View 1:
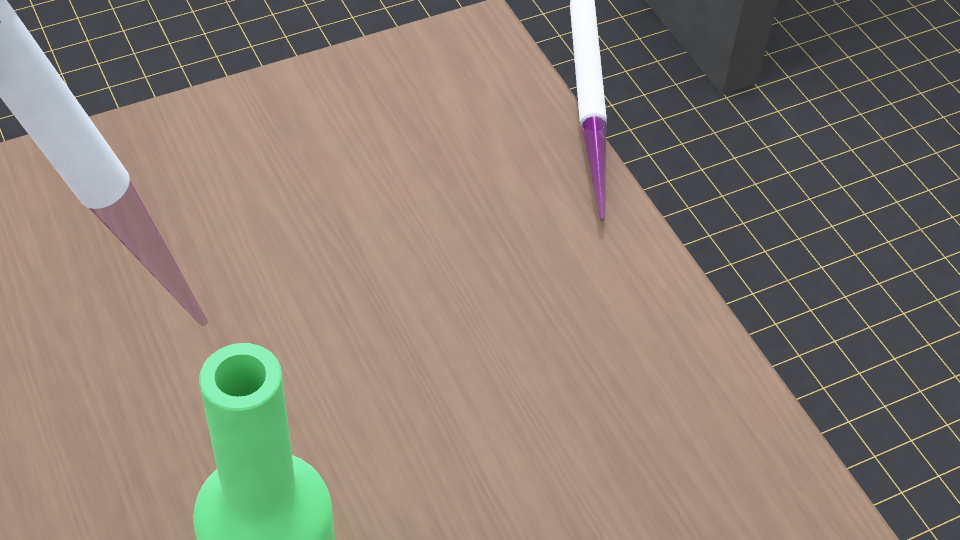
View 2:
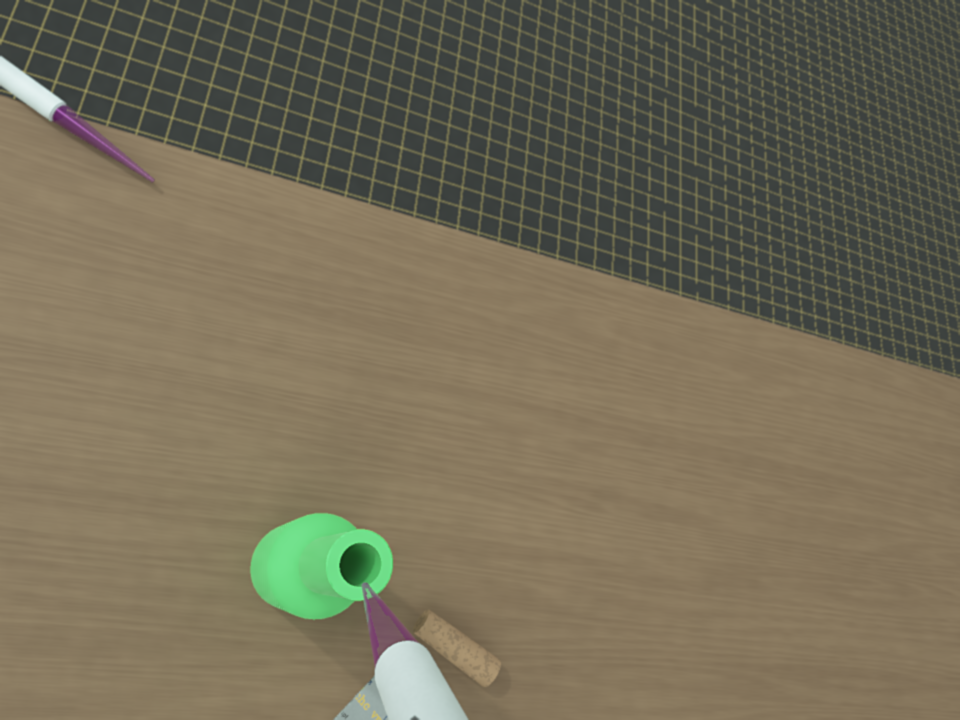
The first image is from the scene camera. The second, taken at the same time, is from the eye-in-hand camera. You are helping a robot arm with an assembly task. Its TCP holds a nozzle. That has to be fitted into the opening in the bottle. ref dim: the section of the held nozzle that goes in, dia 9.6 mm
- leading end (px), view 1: (203, 322)
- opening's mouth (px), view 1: (240, 375)
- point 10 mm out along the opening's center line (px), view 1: (236, 349)
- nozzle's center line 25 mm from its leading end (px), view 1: (156, 258)
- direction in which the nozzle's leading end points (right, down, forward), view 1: [0.23, 0.55, 0.80]
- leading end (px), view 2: (365, 586)
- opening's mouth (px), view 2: (360, 564)
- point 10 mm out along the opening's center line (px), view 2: (369, 564)
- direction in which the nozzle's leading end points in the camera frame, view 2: [-0.30, 0.02, 0.95]
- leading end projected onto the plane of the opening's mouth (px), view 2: (347, 584)
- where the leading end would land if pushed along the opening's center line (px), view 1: (213, 374)
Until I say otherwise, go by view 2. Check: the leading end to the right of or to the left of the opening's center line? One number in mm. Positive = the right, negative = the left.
-3
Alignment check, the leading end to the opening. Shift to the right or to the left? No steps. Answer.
right
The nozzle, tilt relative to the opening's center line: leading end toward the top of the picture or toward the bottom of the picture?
up
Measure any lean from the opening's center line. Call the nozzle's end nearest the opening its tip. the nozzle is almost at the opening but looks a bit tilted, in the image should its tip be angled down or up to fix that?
its tip should be angled down.
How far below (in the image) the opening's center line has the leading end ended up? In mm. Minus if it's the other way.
+5
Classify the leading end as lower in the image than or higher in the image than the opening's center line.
lower
